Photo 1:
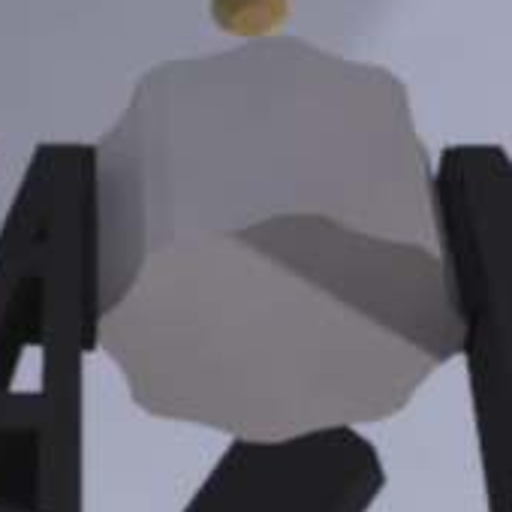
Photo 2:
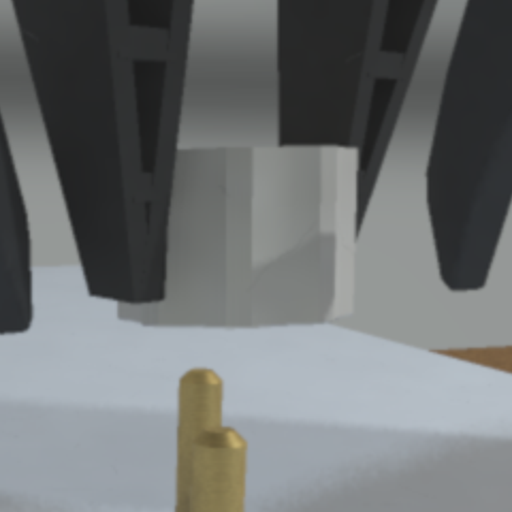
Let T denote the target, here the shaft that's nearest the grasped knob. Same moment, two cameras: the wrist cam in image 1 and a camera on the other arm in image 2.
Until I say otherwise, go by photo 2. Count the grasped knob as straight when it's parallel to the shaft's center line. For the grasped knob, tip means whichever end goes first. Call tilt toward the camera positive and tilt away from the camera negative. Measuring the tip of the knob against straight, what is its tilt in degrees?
+2°
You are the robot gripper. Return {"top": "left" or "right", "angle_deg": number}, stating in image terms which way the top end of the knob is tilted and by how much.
{"top": "left", "angle_deg": 2}
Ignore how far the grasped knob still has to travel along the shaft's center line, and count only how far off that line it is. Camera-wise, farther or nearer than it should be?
Nearer
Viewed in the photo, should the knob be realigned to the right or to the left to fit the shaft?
Left
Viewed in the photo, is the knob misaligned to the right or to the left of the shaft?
Right
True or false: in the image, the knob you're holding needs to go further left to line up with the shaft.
True
